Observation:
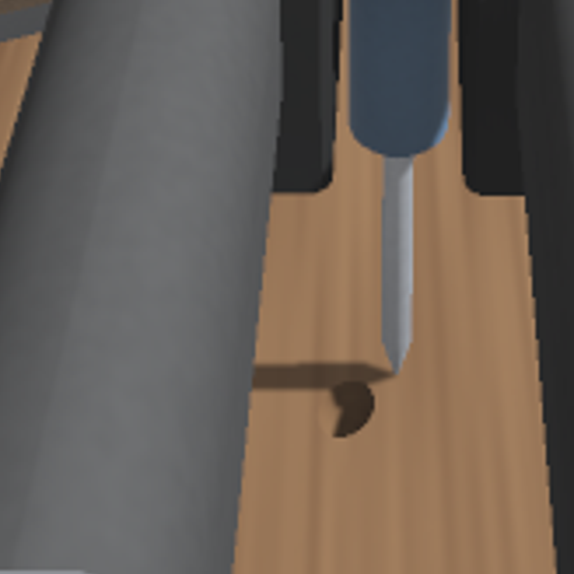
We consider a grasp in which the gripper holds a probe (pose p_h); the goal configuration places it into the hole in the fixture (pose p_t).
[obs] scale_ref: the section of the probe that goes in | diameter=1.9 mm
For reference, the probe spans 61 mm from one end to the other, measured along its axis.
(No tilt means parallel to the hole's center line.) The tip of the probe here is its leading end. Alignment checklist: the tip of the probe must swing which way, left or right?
right

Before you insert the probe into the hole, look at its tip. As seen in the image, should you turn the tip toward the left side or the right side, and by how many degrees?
The right side, 16 degrees

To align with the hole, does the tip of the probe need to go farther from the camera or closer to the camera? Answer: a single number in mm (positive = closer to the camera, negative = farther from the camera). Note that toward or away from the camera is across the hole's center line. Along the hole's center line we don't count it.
0
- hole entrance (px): (346, 408)
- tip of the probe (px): (396, 372)
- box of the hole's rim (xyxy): [317, 381, 374, 437]
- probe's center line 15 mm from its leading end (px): (398, 181)
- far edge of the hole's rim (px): (337, 385)
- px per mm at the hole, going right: 16.8
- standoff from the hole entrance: 0 mm
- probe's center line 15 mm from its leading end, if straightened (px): (328, 192)
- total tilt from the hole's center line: 16 deg
